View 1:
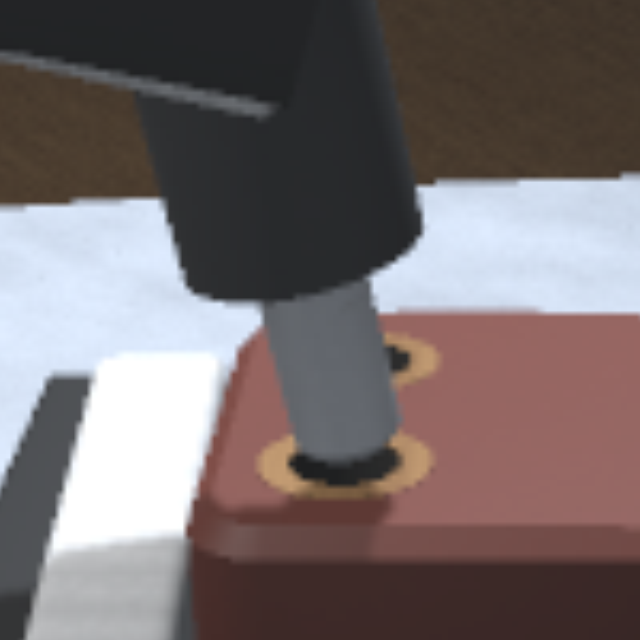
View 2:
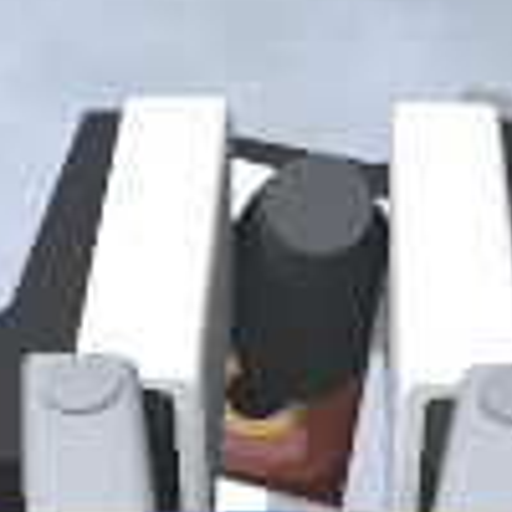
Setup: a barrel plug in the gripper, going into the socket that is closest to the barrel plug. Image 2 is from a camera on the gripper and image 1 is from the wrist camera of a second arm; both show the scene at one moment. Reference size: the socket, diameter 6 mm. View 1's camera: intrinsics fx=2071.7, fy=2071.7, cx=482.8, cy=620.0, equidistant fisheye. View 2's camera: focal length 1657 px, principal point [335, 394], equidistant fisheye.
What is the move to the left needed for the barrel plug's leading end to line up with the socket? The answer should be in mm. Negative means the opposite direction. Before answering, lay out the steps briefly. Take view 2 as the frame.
Tip at [293, 378], socket at [257, 392]
Gap along the axis ≈ 2.6 mm
Pushed straight in, it lands at [294, 392]
Its miss has a component of 36.6 px to the right
Scale that way ≈ 10.74 px/mm
Offset = 36.6 / 10.74 = 3.4 mm
Final answer: 3.4
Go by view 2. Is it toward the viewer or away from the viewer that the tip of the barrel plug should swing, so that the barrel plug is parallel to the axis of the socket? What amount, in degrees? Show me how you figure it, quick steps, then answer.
If it were straight, the barrel plug would be seen about 30° from end-on
It's seen about 19° from end-on
Its back end leans 30 - 19 = 11° toward the viewer, so its tip points away from the viewer
Final answer: toward, 11°
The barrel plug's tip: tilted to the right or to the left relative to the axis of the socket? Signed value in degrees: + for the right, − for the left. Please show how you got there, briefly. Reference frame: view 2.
Tip at [293, 378]
30 mm back along its center line: [311, 250]
If it were straight, that would be at [291, 183]
The difference has a component of 17.9 px to the right
At about 13.24 px/mm, that's 17.9 / 13.24 = 1.4 mm
Its back end leans asin(1.4 / 30) = 3° that way, so its tip points to the left
Final answer: -3
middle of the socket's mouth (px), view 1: [345, 462]
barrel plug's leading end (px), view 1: [351, 443]
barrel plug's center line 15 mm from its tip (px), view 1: [284, 171]
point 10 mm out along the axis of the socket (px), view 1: [339, 281]
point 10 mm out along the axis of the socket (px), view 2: [254, 336]
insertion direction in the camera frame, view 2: [-0.01, 0.49, 0.87]
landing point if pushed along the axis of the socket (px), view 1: [353, 489]
